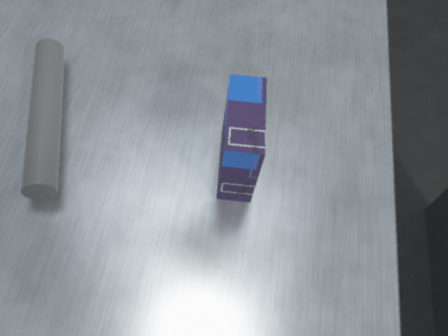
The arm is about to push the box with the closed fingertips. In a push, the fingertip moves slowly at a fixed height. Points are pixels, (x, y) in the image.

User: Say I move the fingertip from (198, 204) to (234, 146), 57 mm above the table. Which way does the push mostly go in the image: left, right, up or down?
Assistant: up

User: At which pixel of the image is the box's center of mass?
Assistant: (240, 140)

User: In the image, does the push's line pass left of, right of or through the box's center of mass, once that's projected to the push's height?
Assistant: Through it

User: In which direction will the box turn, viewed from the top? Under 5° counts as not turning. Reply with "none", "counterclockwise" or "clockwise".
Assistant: none
